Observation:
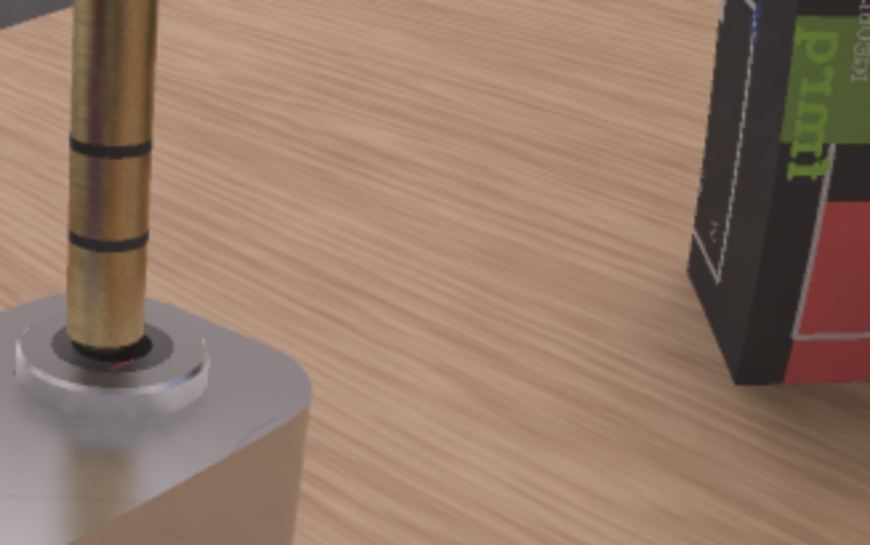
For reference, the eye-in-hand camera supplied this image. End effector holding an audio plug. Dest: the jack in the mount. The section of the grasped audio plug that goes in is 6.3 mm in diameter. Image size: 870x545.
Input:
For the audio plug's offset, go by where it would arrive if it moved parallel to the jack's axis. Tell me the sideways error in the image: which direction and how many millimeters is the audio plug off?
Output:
Left, 1 mm

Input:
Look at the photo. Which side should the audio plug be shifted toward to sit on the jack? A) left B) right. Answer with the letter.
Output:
B

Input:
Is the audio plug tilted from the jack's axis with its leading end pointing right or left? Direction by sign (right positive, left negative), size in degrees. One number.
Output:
0.0

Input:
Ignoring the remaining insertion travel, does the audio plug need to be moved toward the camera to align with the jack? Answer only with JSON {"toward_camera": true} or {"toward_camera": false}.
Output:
{"toward_camera": false}

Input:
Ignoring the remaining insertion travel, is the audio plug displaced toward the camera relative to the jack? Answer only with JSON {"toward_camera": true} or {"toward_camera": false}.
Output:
{"toward_camera": true}

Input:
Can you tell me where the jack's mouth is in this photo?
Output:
(112, 344)

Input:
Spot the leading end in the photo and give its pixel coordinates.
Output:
(104, 340)

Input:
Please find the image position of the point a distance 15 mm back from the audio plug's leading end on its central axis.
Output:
(110, 165)

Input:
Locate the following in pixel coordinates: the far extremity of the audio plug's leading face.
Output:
(105, 328)

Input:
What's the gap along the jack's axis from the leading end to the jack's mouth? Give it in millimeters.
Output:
2 mm

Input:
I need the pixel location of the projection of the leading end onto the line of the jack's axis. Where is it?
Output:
(113, 326)

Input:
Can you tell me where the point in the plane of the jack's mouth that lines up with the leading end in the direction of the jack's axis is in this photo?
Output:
(103, 358)
